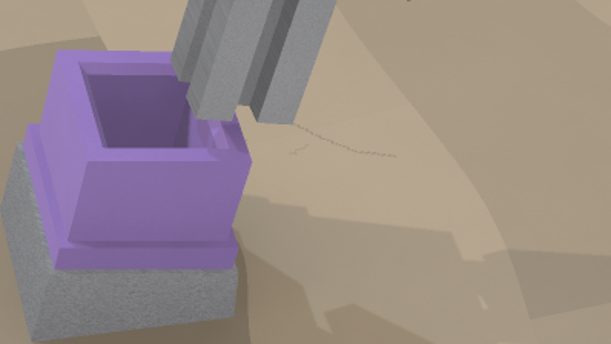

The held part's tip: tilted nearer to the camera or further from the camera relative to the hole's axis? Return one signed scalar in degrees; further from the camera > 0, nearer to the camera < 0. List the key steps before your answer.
If it were straight, the held part would be seen about 52° from end-on
It's seen about 59° from end-on
Its tail end leans 59 - 52 = 7° further from the camera, so its tip points nearer to the camera
Answer: -7
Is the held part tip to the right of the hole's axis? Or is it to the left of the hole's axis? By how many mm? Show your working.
Tip at [230, 92], hole at [153, 104]
Gap along the axis ≈ 3.4 mm
Pushed straight in, it lands at [226, 105]
Its miss has a component of 70.9 px to the right
Scale that way ≈ 5.11 px/mm
Offset = 70.9 / 5.11 = 13.9 mm
Answer: 13.9 mm right
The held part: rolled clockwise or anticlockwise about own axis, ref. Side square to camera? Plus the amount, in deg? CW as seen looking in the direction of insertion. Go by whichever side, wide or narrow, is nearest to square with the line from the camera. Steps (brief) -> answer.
Across its tip, its midline runs from [182, 89] to [278, 95]
Square to the camera, that would run from [181, 76] to [279, 107]
So it's rolled about 26° anticlockwise
Answer: 26° anticlockwise
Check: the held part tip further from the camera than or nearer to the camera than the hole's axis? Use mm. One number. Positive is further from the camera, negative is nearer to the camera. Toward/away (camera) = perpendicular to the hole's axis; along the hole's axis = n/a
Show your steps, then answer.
Tip at [230, 92], hole at [153, 104]
Gap along the axis ≈ 3.4 mm
Pushed straight in, it lands at [226, 105]
Its miss has a component of 18.7 px further from the camera
Scale that way ≈ 3.2 px/mm
Offset = 18.7 / 3.2 = 5.8 mm
Answer: 5.8
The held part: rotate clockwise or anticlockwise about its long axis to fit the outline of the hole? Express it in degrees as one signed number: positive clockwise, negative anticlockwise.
1
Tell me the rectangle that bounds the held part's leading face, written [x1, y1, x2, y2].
[169, 60, 292, 124]
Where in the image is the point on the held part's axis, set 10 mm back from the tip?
[244, 49]
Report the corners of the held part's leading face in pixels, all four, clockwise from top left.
[169, 60], [264, 66], [292, 124], [195, 119]
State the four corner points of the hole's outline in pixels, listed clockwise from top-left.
[88, 67], [194, 69], [219, 142], [109, 141]
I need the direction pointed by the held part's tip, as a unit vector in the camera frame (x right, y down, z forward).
[-0.18, 0.73, 0.66]
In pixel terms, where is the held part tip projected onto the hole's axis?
[156, 91]
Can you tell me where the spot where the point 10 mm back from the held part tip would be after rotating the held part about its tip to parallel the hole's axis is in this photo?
[242, 52]
